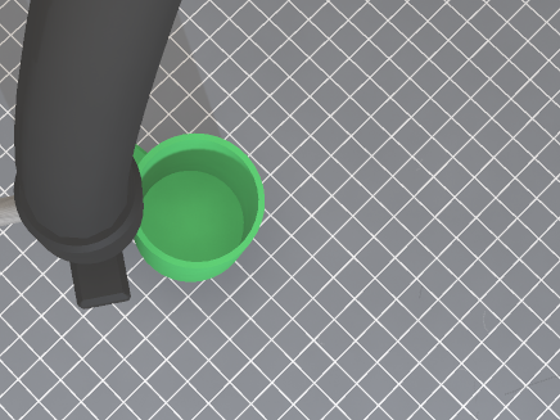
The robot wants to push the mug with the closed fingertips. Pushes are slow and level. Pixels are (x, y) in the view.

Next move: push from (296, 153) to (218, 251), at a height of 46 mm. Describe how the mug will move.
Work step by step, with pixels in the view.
In the view, it goes mostly down.
The center of mass is at (184, 208).
The push's line passes right of the center of mass.
Pushing down, right of the center of mass, turns it clockwise.
Answer: It slides, and turns clockwise by about 45° (seen from above).
